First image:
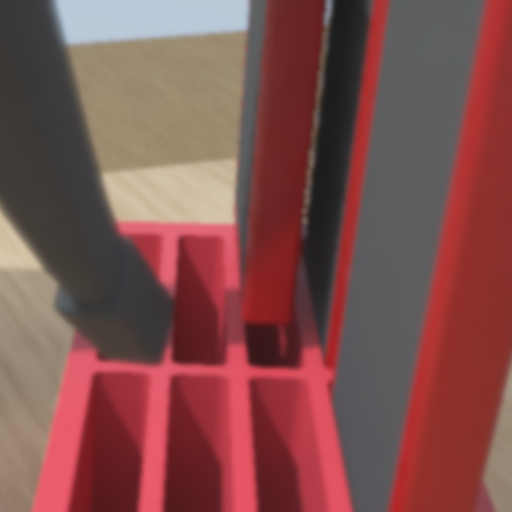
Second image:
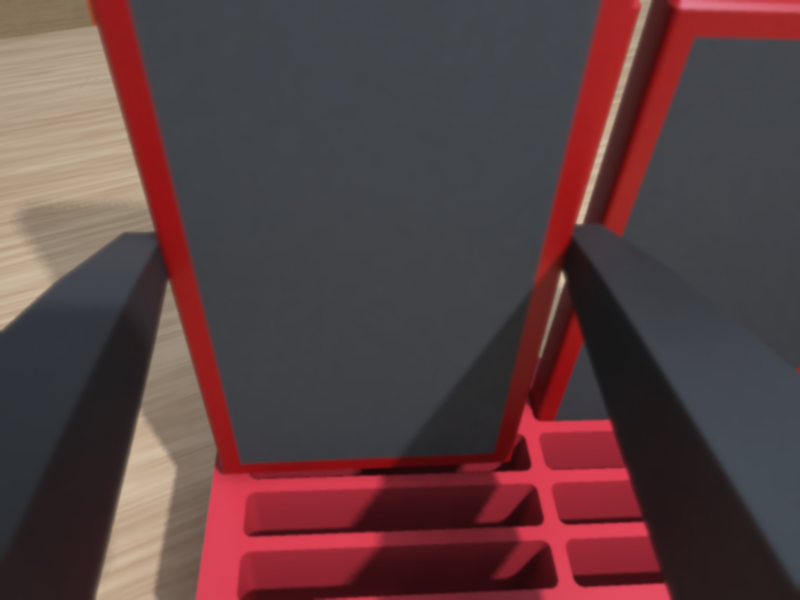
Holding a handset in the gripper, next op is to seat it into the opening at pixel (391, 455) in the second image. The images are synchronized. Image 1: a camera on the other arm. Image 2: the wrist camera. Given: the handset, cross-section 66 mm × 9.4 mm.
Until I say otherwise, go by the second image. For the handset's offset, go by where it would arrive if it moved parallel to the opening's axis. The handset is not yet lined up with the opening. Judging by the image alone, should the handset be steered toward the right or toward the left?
Toward the right
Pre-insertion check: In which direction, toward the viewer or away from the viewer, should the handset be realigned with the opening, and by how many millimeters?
Away from the viewer, 3 mm
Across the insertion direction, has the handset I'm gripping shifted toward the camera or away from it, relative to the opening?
It has shifted toward the camera.
